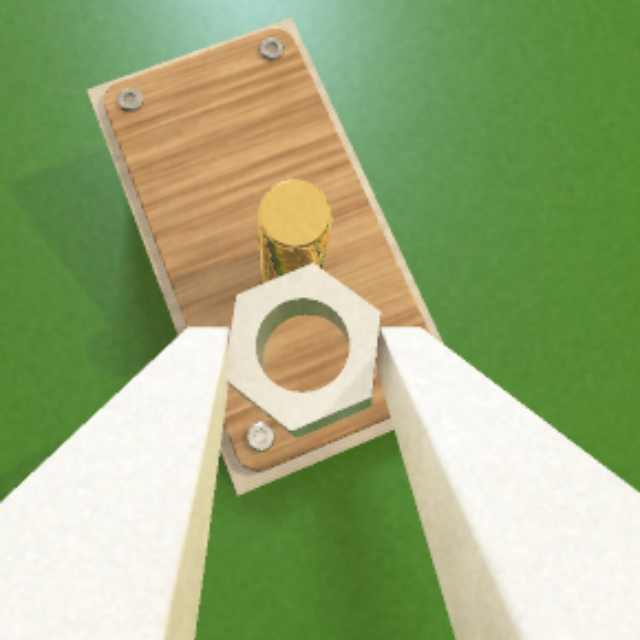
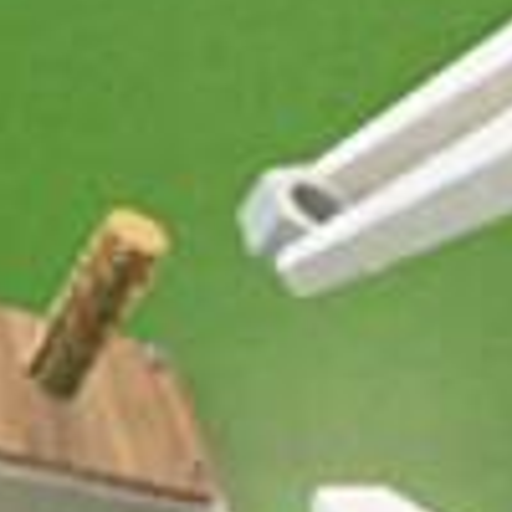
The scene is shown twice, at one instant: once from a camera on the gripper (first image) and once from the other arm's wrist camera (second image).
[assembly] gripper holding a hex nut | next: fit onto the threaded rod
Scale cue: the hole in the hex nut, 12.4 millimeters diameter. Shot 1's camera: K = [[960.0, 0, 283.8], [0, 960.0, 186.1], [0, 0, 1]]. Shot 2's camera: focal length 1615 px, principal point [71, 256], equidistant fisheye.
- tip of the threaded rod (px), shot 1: [295, 213]
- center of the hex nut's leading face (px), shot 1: [307, 358]
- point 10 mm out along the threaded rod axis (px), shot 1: [296, 191]
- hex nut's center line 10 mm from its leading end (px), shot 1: [302, 344]
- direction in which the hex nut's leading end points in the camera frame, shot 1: [0.08, 0.34, 0.94]
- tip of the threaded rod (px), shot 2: [138, 230]
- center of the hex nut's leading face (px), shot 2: [290, 249]
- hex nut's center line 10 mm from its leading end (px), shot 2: [319, 207]
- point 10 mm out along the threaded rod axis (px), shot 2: [165, 185]
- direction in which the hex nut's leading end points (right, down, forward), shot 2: [-0.43, 0.72, 0.55]
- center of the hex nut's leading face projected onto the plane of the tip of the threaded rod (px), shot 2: [263, 291]
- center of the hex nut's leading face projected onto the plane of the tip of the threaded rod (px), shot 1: [305, 369]

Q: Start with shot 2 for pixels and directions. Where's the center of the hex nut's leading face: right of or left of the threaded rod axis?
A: right

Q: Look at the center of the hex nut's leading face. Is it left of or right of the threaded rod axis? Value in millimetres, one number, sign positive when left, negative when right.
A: -24

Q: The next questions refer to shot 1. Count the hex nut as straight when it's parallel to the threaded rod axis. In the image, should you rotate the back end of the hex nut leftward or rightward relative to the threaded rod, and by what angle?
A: Rightward, 5°

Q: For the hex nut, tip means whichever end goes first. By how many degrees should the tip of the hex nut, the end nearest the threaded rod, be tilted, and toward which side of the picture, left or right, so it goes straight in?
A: 5° to the left
